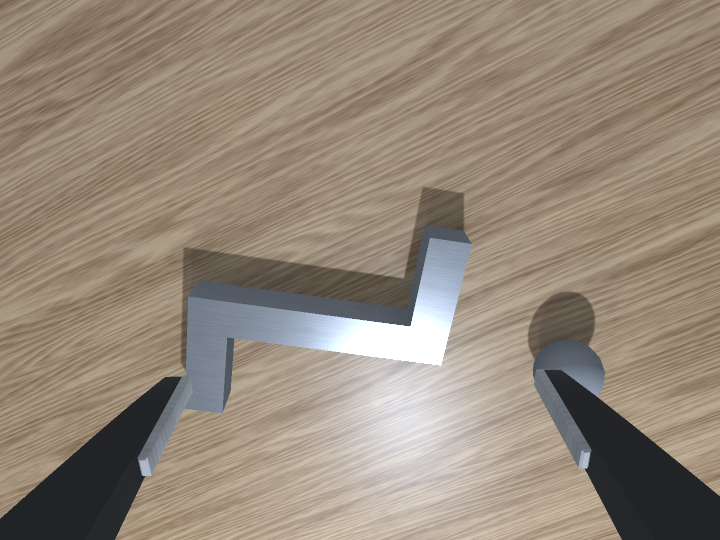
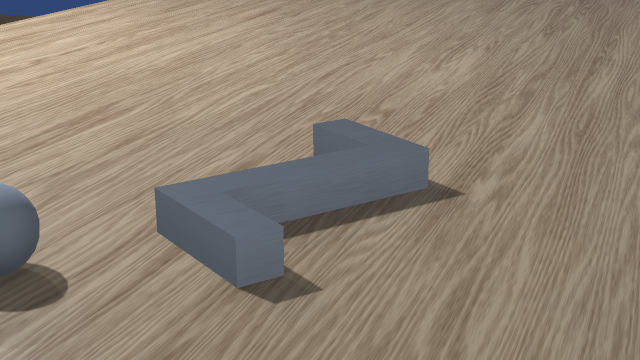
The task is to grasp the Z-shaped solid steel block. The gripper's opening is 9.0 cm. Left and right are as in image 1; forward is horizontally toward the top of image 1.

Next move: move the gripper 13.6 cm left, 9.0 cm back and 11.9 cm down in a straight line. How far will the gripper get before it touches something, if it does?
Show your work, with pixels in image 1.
Path of the gripper's tip: (363, 379) to (110, 392)
Height above the table: 16.6 cm to 4.7 cm
Nothing is in the way.
Answer: All the way
